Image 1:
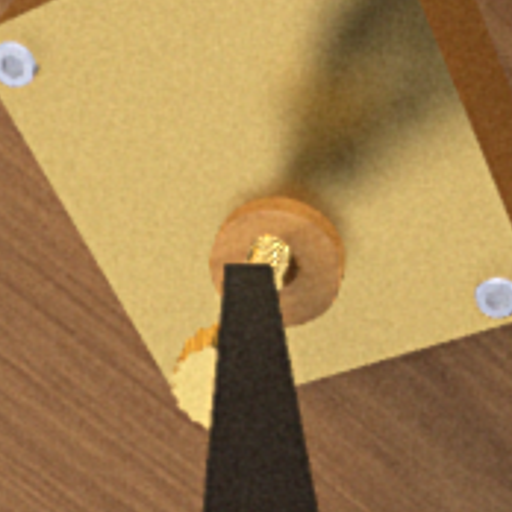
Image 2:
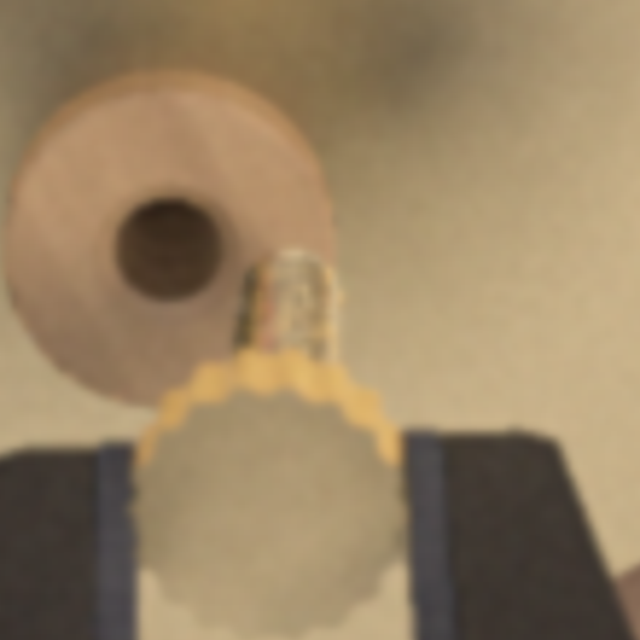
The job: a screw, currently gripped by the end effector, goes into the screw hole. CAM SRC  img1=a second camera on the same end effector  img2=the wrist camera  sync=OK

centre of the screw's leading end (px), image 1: [270, 252]
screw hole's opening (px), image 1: [274, 272]
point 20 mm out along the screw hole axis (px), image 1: [249, 346]
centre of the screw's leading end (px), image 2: [290, 295]
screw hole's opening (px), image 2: [168, 256]
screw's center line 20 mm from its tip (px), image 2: [277, 425]
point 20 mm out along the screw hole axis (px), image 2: [163, 378]
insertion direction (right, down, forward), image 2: [0.03, -0.50, 0.87]
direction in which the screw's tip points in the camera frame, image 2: [0.08, -0.50, 0.86]
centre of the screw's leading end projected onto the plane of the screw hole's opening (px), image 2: [288, 256]
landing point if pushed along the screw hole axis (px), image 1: [278, 229]

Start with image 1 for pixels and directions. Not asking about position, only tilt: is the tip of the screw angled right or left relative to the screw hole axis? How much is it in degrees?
Unclear from this view: probably between 12.0° left and 19.0° right. A closer look or another angle would help.

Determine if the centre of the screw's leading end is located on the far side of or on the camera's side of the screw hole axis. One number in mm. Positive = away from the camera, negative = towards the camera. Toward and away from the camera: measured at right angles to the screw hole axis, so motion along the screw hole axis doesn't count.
-7.1

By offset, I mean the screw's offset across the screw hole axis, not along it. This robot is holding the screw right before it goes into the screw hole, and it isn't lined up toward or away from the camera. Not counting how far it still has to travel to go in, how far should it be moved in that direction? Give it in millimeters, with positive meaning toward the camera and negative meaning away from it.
-7.1 mm

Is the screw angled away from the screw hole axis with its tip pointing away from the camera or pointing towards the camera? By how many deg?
Hard to tell from this view: somewhere between 19.0° towards and 12.0° away. I'd look again from closer, or from another side.
